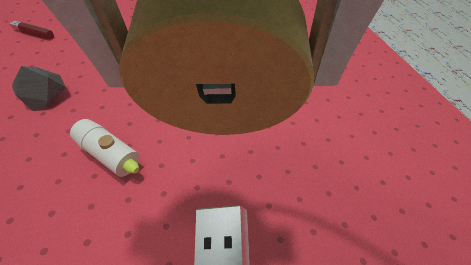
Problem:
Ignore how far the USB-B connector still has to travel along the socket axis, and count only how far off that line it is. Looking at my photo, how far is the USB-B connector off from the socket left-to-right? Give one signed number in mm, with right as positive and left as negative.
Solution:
+2.6 mm
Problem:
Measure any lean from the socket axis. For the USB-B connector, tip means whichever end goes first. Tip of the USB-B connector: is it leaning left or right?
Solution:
Left.
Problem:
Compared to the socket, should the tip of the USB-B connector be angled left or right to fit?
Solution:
Right.
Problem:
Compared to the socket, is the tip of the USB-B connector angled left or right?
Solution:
Left.
